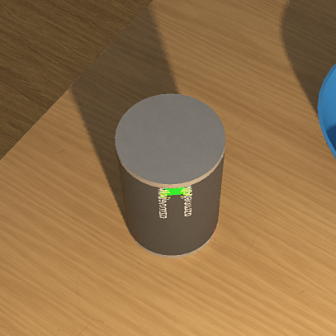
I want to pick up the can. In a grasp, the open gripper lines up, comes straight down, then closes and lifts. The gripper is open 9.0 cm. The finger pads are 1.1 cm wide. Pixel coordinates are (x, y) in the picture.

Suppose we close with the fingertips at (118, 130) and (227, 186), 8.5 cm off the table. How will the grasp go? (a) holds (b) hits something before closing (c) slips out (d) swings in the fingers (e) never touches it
a
